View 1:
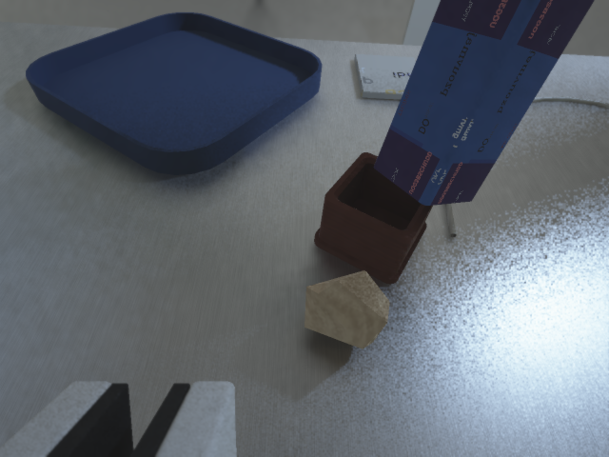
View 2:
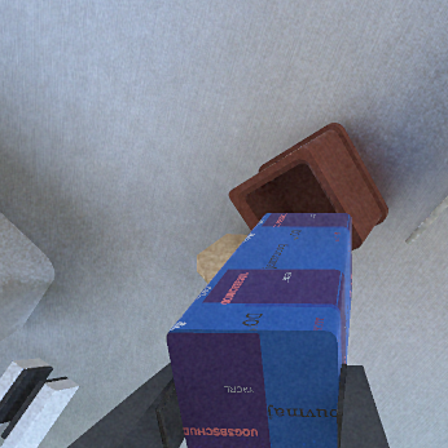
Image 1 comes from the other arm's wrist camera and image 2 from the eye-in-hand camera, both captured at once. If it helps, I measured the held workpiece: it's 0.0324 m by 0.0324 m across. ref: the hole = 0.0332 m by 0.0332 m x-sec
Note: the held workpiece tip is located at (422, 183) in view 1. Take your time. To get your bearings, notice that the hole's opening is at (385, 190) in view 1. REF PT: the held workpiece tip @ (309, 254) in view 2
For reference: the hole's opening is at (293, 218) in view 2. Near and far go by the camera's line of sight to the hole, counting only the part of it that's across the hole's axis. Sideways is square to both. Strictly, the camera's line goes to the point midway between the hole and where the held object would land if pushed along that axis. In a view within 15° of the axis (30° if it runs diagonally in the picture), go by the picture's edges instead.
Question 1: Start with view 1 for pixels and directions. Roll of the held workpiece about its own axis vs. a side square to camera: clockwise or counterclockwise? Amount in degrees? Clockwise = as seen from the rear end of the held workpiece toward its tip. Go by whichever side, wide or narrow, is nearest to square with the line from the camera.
Clockwise, 34°
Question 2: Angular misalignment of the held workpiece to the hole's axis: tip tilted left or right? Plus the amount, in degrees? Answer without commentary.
Left, 4°
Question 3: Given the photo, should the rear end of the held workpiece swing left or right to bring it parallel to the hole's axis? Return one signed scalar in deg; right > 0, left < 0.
-4
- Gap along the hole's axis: 9 mm
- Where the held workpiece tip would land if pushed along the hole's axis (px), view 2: (318, 244)
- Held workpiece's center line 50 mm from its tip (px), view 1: (484, 58)
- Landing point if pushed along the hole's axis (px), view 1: (415, 198)
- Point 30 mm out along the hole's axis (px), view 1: (404, 134)
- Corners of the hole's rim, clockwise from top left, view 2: (240, 198), (303, 162), (349, 239), (285, 267)
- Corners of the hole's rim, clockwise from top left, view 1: (368, 158), (431, 185), (405, 228), (336, 196)
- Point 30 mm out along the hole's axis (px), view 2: (255, 253)
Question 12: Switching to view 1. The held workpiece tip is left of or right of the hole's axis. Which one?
Right
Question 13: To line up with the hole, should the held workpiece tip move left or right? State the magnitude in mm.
Left, 14 mm
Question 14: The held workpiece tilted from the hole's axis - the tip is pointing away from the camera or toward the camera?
Toward
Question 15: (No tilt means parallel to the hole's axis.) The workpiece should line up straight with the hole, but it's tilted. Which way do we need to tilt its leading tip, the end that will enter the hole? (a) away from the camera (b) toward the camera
a
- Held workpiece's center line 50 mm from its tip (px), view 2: (287, 316)
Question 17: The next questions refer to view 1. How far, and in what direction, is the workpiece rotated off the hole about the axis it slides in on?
30 degrees clockwise
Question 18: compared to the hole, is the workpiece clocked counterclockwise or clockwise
clockwise
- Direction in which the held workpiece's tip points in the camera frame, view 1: [-0.24, 0.79, 0.56]
